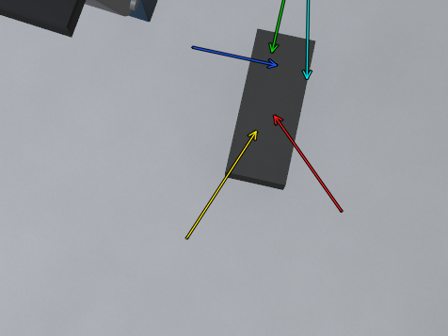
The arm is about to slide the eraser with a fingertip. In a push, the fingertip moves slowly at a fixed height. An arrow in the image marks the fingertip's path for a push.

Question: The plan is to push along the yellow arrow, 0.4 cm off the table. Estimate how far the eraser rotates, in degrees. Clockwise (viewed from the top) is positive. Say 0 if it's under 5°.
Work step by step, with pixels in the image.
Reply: The push goes from (186, 238) to (256, 131).
In the image, it goes mostly up.
The center of mass is at (270, 109).
The push's line passes through the center of mass.
Pushing up, through the center of mass, slides it with almost no turn.
Answer: 0
